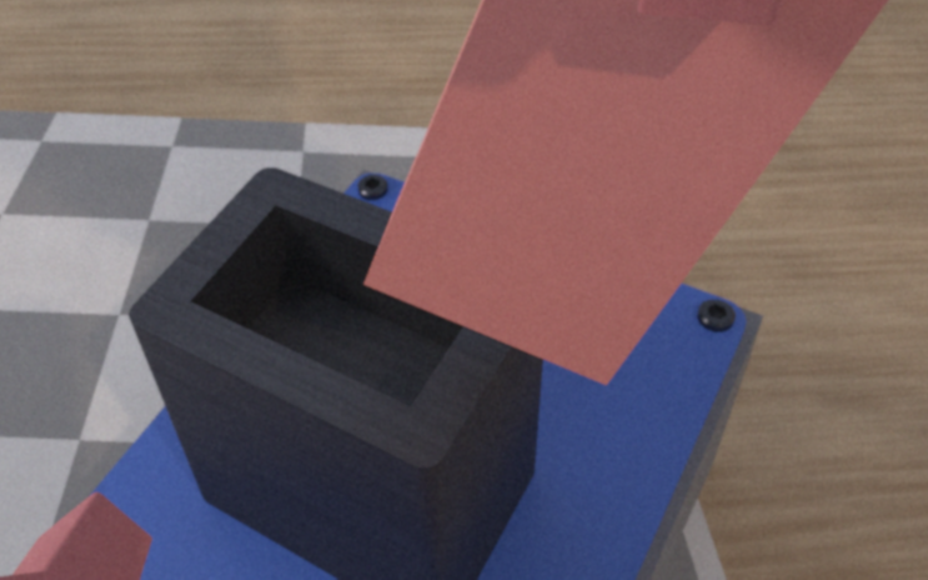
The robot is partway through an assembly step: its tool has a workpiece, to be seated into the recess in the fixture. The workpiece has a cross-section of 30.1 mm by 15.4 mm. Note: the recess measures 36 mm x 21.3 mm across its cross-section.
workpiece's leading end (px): (493, 293)
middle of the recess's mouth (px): (336, 296)
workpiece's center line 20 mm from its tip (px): (560, 173)
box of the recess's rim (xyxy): [189, 205, 487, 406]
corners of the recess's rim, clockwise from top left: (275, 205), (487, 290), (410, 406), (189, 301)
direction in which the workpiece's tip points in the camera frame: [-0.27, 0.71, 0.65]
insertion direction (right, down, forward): [0.10, 0.69, 0.71]
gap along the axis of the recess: 12.3 mm
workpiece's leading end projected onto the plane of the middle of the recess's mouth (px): (492, 353)
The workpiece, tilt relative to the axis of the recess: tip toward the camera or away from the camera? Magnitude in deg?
3° toward
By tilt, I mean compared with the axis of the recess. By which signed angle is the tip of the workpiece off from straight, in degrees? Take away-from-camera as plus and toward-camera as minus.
-3°
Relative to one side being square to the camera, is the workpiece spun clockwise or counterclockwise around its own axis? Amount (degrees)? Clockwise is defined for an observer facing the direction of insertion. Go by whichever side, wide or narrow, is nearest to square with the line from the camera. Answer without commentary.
10° counterclockwise
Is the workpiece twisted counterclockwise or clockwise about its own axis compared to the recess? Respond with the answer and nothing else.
counterclockwise
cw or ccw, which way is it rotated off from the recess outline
ccw
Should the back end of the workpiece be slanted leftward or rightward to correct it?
It should be slanted leftward.
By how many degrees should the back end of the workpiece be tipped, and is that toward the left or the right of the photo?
21°, toward the left.
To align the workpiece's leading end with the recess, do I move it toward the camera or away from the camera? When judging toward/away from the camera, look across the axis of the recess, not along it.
away
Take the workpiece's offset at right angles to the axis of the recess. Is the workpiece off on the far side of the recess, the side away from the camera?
No
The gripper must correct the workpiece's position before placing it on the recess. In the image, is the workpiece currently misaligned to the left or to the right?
To the right
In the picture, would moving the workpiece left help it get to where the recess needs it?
Yes
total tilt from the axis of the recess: 21°
